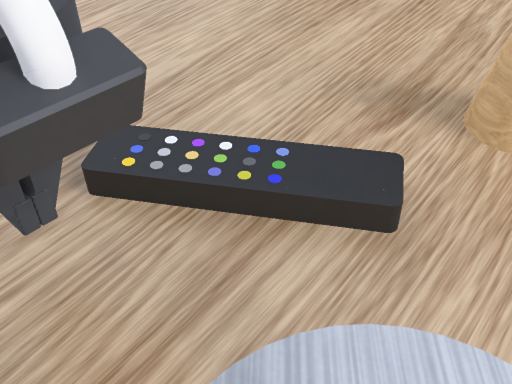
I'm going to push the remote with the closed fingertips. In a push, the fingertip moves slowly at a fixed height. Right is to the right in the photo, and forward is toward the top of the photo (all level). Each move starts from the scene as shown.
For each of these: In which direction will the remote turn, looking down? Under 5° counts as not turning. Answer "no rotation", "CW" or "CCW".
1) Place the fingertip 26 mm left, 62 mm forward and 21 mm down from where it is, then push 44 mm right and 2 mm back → no rotation
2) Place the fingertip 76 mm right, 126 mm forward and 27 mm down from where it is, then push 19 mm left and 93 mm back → CCW
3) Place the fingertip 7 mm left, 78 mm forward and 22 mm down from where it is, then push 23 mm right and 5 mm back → no rotation
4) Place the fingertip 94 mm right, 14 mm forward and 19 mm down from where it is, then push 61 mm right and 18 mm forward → CCW
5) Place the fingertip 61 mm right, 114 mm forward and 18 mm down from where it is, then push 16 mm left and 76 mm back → CCW
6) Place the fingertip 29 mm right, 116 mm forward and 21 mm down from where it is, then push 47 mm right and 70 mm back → CCW
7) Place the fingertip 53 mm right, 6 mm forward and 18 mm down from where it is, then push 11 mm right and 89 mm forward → CW
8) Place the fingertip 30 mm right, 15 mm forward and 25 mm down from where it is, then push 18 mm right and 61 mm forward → CW
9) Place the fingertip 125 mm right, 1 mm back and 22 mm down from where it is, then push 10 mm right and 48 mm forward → CCW
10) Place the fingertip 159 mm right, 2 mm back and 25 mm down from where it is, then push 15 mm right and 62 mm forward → CCW
